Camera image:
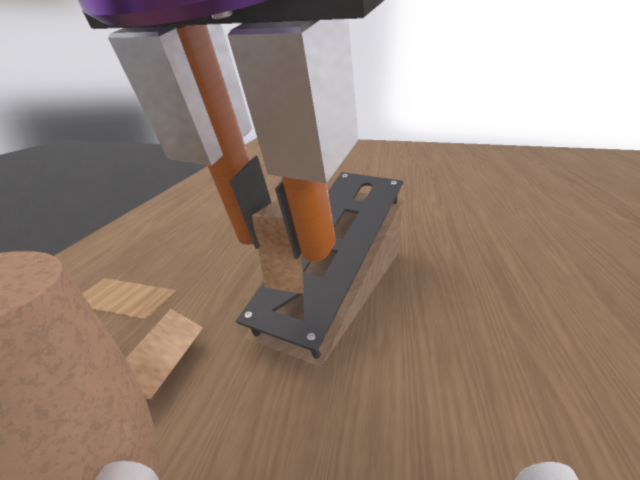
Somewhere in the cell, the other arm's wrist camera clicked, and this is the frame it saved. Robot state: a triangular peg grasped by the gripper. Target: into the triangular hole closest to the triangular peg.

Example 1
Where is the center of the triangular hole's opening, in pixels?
(292, 306)
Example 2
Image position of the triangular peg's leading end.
(287, 282)
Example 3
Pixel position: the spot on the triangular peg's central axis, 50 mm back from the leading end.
(279, 211)
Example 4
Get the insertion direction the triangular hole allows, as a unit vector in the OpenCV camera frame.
[0.14, 0.71, 0.69]
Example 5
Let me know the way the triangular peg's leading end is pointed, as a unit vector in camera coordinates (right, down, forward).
[0.00, 0.70, 0.71]
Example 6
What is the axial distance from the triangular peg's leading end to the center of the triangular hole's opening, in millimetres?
19.0 mm
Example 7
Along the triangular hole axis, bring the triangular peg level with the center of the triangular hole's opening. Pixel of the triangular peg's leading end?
(294, 303)
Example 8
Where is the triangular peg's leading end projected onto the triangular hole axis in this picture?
(285, 285)
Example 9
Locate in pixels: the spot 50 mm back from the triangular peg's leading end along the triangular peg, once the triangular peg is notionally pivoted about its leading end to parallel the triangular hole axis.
(264, 209)
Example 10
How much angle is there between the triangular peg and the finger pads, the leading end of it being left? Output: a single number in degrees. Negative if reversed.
8
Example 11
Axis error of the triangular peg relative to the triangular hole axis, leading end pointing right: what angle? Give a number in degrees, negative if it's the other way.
-7
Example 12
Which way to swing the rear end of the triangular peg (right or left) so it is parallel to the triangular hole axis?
Left
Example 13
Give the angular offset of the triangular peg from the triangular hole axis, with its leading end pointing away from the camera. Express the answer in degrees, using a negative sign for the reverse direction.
4
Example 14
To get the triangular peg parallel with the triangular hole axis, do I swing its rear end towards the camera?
No
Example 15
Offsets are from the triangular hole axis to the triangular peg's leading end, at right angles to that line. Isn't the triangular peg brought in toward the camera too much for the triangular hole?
No
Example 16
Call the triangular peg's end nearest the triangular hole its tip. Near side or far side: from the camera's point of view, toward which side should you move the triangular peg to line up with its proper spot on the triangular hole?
Near side
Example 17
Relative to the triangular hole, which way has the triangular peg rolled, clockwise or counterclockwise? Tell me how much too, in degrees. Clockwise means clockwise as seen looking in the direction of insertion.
Counterclockwise, 13°
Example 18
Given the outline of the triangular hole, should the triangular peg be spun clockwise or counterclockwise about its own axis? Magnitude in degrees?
Clockwise, 13°
